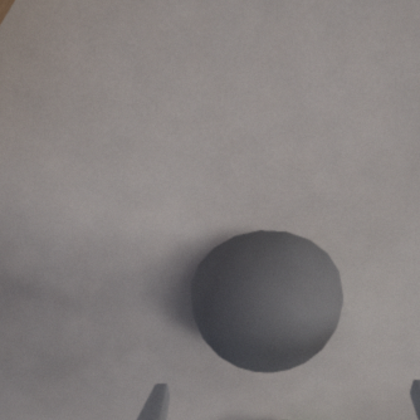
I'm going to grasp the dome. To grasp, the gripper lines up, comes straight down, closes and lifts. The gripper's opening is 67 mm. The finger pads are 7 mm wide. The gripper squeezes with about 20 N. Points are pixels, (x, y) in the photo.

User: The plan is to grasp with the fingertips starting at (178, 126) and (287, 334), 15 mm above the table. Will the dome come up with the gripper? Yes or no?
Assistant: No
